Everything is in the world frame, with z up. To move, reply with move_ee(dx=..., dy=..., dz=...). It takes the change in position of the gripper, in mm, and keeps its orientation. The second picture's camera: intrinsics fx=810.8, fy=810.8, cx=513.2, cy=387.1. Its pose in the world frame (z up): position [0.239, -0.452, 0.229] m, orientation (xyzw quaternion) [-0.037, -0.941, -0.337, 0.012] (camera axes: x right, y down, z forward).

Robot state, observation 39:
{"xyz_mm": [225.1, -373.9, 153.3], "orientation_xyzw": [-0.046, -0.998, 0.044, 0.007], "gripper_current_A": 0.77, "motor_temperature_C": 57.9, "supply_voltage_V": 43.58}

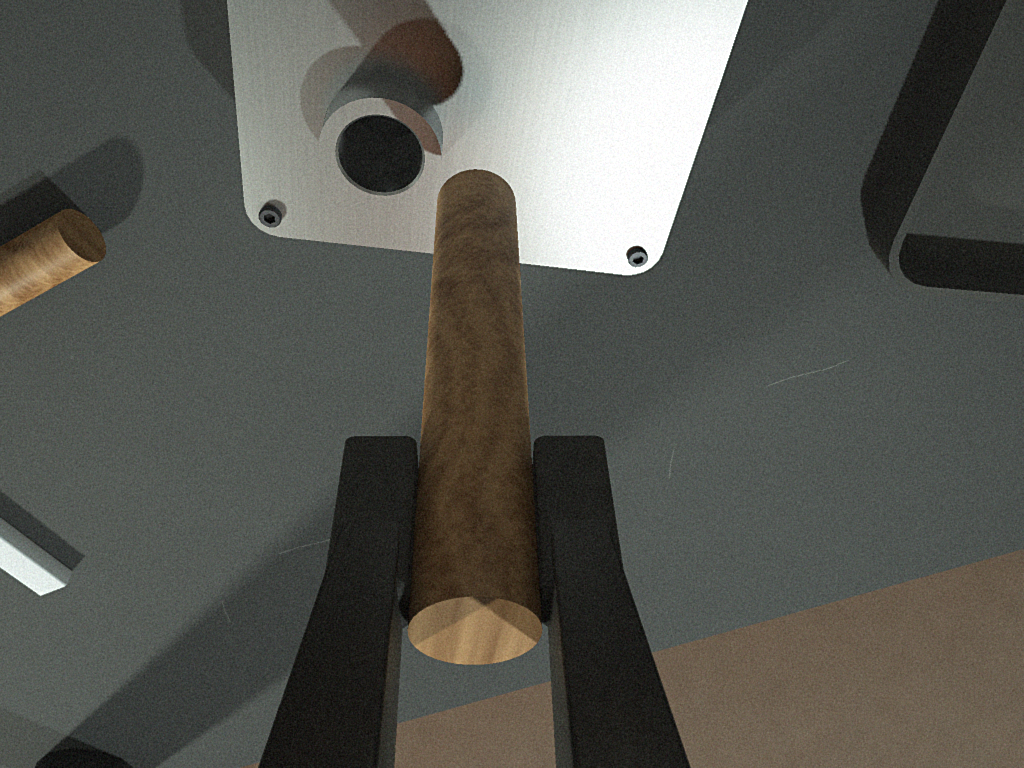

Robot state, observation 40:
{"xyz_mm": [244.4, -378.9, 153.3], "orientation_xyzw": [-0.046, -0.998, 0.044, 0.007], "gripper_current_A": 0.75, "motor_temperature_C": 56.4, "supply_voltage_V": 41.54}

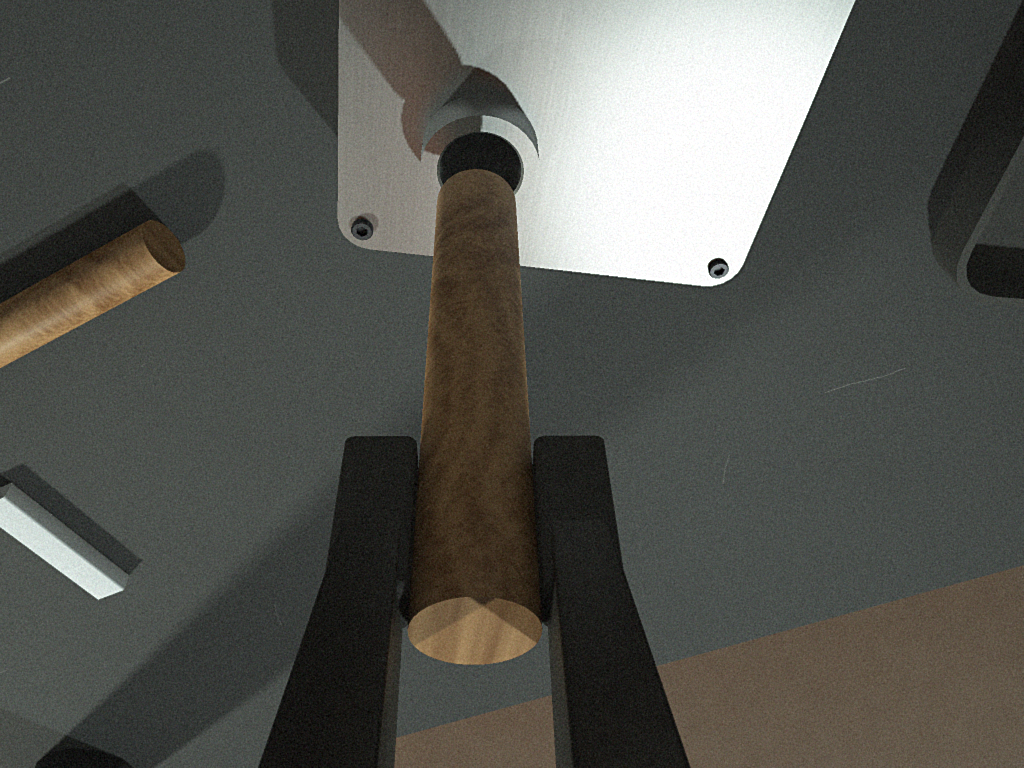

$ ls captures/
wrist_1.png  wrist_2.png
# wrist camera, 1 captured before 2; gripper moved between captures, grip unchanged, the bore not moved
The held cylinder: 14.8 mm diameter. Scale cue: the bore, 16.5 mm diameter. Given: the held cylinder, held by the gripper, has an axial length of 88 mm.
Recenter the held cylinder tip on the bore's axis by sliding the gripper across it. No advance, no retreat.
move_ee(dx=-0.7, dy=1.3, dz=-0.1)
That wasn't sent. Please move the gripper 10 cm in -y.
move_ee(dx=0.0, dy=-100.0, dz=0.0)
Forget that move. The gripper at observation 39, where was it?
[225.1, -373.9, 153.3]
